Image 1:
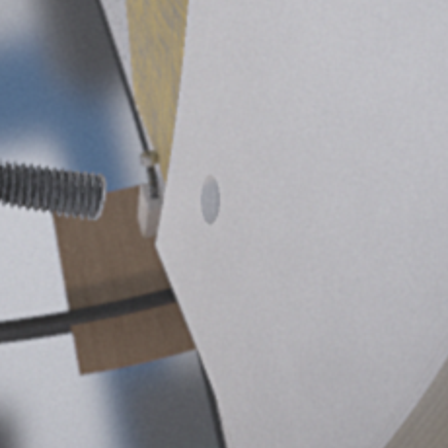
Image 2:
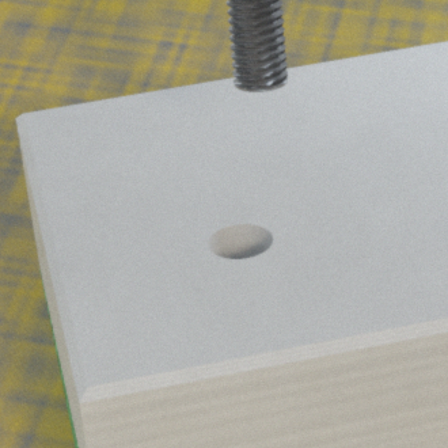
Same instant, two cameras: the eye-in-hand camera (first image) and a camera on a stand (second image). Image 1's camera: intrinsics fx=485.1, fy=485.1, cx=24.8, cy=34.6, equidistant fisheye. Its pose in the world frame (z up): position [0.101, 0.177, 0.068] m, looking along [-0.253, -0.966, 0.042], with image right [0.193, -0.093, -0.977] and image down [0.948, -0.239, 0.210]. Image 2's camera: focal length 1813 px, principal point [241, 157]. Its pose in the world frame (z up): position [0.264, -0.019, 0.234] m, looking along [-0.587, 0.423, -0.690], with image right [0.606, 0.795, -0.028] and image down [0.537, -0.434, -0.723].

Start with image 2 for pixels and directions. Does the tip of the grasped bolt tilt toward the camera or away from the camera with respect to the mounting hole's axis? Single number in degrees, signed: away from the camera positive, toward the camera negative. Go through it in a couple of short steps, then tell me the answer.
Tip at [261, 84]
10 mm back along its center line: [255, 16]
If it were straight, that would be at [255, 19]
The difference has a component of 4.7 px away from the camera
At about 3.03 px/mm, that's 4.7 / 3.03 = 1.6 mm
Its back end leans asin(1.6 / 10) = 9° that way, so its tip points toward the camera
Final answer: -9
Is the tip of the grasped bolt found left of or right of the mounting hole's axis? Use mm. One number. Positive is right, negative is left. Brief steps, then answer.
Tip at [261, 84], mounting hole at [240, 241]
Gap along the axis ≈ 22.4 mm
Pushed straight in, it lands at [272, 219]
Its miss has a component of 34.2 px right
Scale that way ≈ 6.85 px/mm
Offset = 34.2 / 6.85 = 5.0 mm
Final answer: 5.0
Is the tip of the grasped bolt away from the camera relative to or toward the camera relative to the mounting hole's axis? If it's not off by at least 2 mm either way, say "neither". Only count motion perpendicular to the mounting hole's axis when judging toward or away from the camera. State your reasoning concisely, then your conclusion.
Image 2: tip at [261, 84], mounting hole at [240, 241]
Image 1: tip at [99, 197], mounting hole at [210, 199]
Let g be the gap along the axis, d the offset away from image 2's camera, and s the offset to the right in image 2
s ≈ 5.0 mm
In image 2 it looks 21.8 mm out along the axis: 0.85 g + 0.53 d - 0.01 s = 21.8
In image 1 it looks 18.0 mm out along the axis: 0.93 g - 0.24 d - 0.29 s = 18.0
Solving: g = 22.3 mm, d = 5.4 mm
Final answer: Away
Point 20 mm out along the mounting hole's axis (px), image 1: [105, 202]
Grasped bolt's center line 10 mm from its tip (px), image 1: [39, 188]
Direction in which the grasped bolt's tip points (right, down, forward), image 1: [0.98, 0.18, 0.06]
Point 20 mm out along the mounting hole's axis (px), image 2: [228, 119]
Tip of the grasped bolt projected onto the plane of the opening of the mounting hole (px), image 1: [225, 193]
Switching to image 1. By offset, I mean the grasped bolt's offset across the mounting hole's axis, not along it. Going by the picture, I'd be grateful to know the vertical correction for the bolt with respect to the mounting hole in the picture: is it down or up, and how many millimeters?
Down, 0.9 mm
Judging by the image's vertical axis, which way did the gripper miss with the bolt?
Up
